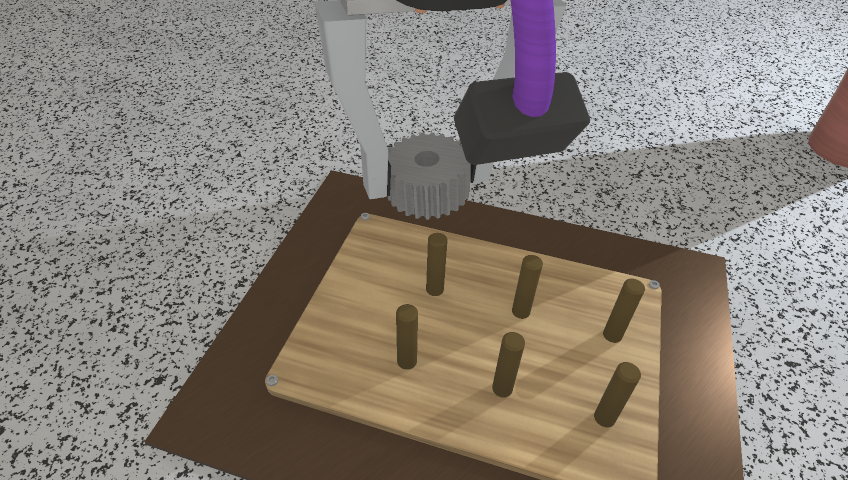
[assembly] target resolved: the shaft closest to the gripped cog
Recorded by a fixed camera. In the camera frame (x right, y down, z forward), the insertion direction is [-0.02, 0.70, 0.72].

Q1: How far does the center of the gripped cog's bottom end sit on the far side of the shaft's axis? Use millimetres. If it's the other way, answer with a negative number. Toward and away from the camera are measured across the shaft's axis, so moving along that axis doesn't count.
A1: -2.0

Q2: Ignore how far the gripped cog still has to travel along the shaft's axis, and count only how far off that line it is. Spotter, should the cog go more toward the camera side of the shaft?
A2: No

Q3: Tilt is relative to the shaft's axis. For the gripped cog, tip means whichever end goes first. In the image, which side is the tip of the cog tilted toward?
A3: Right

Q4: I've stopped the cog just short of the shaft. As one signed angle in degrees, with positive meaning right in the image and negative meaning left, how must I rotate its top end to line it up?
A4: 4°
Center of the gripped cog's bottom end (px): x=428, y=190
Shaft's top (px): x=437, y=238
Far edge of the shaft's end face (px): x=437, y=232
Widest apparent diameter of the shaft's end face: 15 px
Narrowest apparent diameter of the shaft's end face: 11 px
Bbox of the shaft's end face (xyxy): [430, 232, 445, 243]
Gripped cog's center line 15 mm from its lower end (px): x=427, y=169
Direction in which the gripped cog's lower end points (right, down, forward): [0.04, 0.68, 0.73]

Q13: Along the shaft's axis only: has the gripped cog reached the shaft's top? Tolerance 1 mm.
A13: No
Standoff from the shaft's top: 40.3 mm
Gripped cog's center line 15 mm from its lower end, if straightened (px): x=429, y=169
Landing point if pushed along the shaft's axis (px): x=426, y=239
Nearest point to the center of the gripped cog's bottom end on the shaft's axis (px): x=440, y=188
